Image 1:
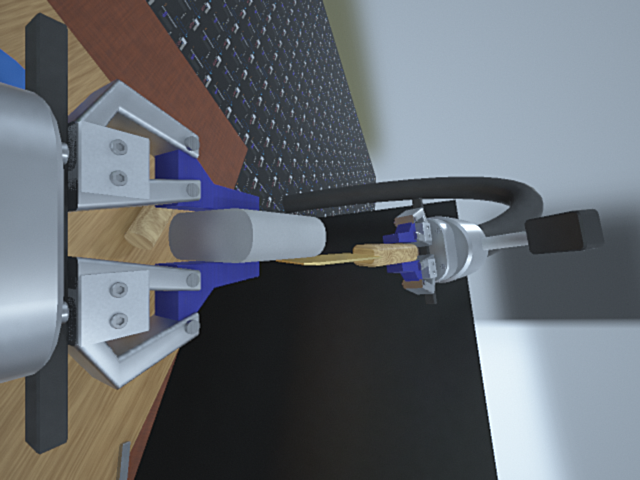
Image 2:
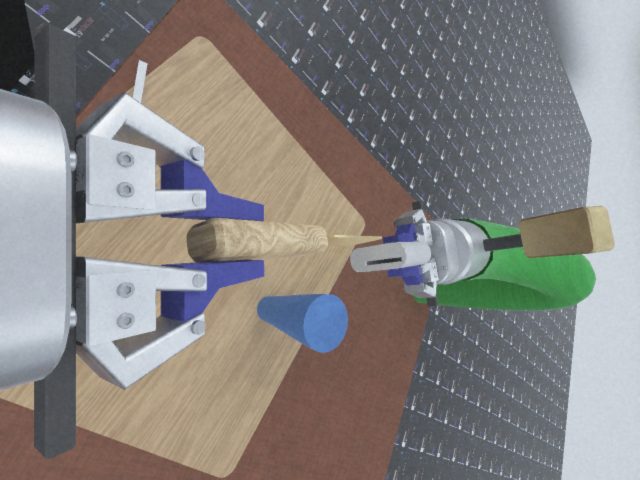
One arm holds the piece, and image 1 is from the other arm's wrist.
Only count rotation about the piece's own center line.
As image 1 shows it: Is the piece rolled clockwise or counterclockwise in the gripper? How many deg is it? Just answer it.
Clockwise, 11°

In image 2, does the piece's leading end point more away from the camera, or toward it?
Away
